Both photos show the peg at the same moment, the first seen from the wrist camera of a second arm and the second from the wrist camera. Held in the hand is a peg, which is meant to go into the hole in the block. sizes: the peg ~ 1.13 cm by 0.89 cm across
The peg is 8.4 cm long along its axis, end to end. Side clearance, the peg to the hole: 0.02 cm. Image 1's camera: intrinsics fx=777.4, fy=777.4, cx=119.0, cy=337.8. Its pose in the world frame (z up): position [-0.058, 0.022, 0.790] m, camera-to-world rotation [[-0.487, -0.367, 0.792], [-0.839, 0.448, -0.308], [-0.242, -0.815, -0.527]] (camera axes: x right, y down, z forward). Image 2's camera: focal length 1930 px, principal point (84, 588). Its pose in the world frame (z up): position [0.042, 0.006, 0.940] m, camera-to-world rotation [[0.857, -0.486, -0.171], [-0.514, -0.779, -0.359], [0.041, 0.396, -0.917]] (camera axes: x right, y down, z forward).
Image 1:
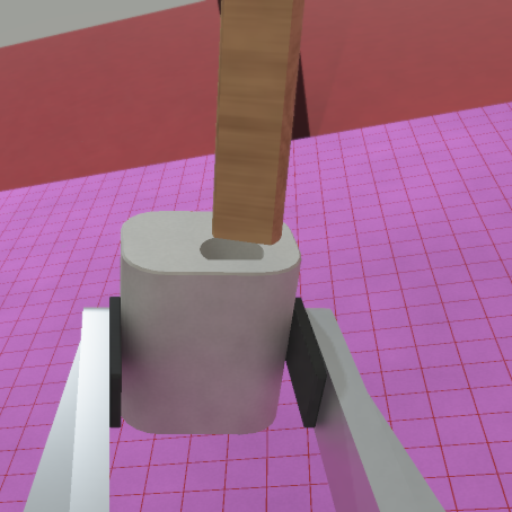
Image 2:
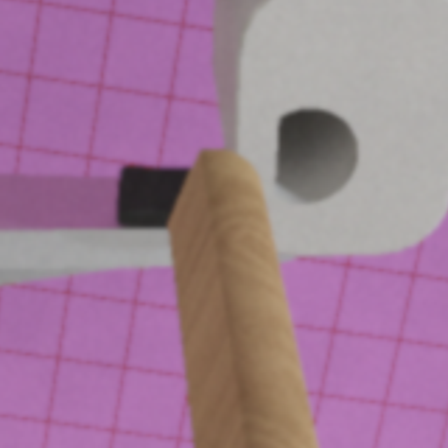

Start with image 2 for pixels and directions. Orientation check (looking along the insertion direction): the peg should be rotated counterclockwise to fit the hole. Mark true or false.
True
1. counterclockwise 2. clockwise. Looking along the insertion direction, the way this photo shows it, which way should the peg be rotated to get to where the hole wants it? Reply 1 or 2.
1
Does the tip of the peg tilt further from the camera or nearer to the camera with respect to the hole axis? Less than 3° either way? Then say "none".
none
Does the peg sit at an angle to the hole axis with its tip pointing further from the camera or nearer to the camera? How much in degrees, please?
2° further
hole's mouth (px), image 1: (231, 250)
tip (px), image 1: (246, 232)
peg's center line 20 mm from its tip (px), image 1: (254, 111)
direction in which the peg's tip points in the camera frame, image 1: [0.03, 0.82, 0.57]
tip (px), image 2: (211, 197)
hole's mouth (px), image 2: (306, 156)
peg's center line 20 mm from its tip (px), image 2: (224, 280)
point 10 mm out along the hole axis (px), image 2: (316, 197)
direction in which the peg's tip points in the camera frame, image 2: [-0.01, -0.58, 0.81]
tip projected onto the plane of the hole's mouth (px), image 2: (205, 158)
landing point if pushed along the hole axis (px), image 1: (240, 282)
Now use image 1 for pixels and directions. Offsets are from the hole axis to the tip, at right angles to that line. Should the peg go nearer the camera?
No
